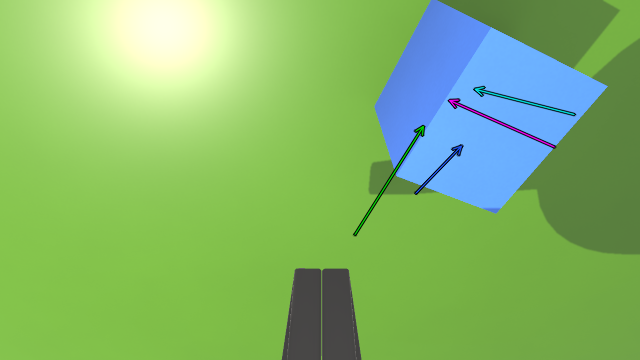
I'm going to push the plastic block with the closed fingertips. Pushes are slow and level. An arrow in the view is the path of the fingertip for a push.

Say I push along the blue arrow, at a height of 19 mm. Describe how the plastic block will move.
It slides, and turns counterclockwise by about 25° (seen from above).

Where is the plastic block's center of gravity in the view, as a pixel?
(462, 98)
